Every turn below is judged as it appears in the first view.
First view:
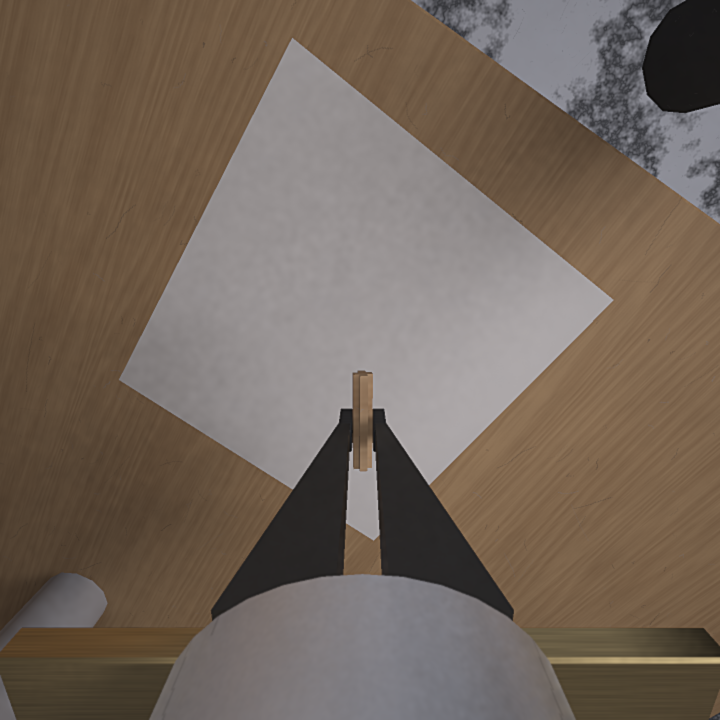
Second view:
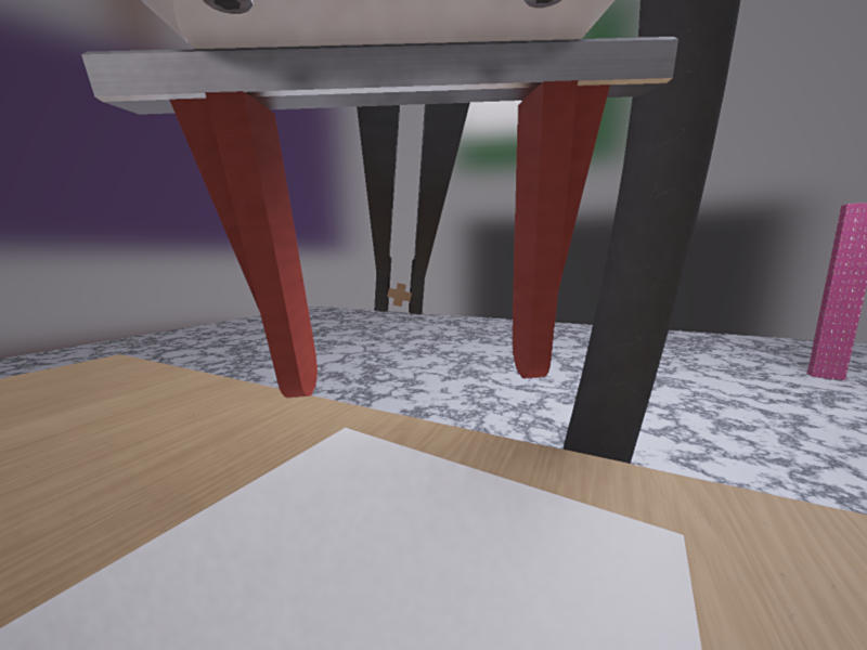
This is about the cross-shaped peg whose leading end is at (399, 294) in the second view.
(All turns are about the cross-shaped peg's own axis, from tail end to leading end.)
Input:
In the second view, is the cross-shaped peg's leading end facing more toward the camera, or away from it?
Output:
Toward

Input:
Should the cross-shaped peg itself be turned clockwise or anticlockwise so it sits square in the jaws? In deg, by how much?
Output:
8.4 degrees clockwise

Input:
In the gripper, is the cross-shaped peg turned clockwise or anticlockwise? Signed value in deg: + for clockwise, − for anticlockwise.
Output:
-8.4
